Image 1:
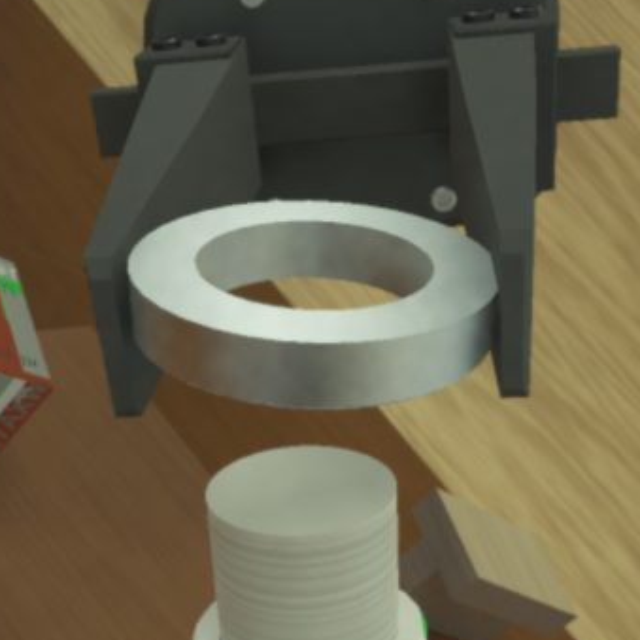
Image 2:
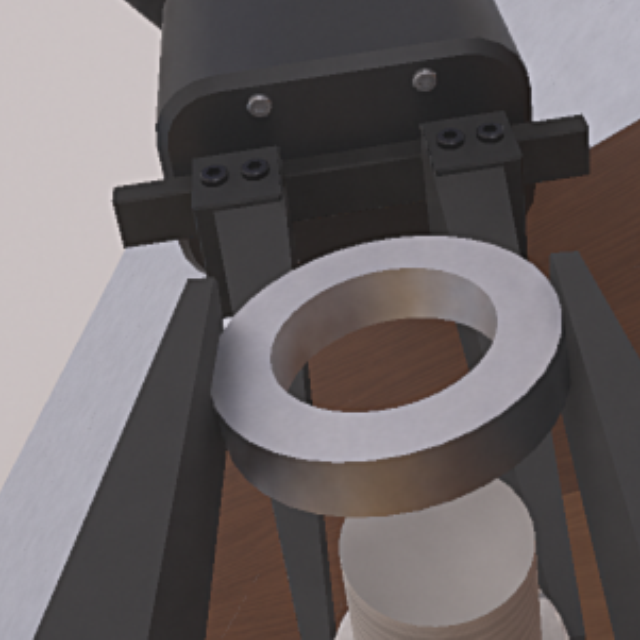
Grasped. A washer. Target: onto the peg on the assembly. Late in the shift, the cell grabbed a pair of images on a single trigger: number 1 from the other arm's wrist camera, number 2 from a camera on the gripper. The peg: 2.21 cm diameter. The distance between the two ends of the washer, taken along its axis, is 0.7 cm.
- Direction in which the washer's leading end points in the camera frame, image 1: [-0.03, 0.85, 0.52]
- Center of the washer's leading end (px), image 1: (312, 322)
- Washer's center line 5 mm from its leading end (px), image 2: (386, 348)
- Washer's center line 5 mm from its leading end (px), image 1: (314, 277)
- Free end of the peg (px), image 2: (436, 538)
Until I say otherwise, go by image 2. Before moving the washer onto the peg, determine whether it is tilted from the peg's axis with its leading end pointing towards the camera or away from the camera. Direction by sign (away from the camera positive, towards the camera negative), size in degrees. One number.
-6
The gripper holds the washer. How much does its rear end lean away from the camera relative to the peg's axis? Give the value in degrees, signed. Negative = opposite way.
+6
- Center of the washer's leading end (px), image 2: (395, 386)
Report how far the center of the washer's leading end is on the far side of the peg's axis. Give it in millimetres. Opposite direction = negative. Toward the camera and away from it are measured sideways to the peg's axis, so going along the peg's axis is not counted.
+2.3
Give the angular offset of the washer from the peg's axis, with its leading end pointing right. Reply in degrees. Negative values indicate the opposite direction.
+5
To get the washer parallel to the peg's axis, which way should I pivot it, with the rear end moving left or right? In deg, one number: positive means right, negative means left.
+5
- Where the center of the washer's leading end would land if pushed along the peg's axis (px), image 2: (413, 524)
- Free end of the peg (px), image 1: (301, 487)
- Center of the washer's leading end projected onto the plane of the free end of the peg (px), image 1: (321, 496)
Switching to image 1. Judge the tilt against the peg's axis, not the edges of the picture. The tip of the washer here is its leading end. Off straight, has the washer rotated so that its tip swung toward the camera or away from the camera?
Away from the camera
